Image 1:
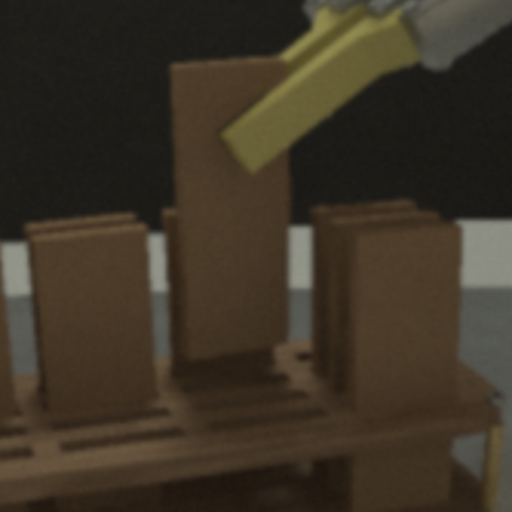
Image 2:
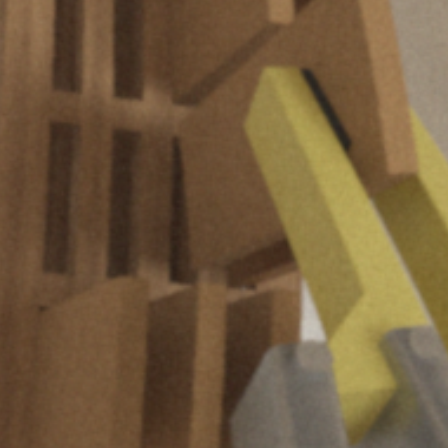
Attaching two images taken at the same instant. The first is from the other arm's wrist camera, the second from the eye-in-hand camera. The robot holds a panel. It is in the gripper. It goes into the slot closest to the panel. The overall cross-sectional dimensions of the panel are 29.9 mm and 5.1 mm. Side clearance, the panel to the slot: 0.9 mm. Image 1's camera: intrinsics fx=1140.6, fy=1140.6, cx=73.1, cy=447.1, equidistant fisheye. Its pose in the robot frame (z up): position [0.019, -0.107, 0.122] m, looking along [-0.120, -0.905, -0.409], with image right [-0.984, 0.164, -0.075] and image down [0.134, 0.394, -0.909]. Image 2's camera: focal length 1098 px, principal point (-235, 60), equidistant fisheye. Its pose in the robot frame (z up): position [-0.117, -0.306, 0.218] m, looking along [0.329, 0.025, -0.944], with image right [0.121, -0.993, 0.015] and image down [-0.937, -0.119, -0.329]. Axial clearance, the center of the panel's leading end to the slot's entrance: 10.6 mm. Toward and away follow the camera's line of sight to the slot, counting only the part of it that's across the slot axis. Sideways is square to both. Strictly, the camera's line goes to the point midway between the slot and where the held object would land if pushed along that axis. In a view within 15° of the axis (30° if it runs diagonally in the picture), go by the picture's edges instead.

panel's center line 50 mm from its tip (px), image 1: (232, 170)
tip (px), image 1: (235, 349)
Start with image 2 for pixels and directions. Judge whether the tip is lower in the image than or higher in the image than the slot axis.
higher
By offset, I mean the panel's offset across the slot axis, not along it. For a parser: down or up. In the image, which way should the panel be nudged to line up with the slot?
down
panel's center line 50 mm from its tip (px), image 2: (302, 124)
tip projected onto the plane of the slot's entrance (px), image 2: (178, 206)
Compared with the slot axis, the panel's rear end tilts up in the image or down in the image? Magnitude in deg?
up, 1.3°
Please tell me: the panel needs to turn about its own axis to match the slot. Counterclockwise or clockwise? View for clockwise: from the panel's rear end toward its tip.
clockwise
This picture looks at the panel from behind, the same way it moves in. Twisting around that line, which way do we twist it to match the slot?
Clockwise.
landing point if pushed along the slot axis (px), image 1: (236, 385)
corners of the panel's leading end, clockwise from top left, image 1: (181, 354), (280, 337), (288, 344), (188, 361)
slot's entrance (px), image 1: (236, 383)
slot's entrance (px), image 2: (185, 209)
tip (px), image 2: (197, 195)
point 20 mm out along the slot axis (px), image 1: (234, 314)
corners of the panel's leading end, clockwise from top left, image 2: (178, 123), (201, 122), (215, 269), (191, 270)
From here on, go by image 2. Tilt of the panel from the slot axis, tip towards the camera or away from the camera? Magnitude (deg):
away, 2.2°
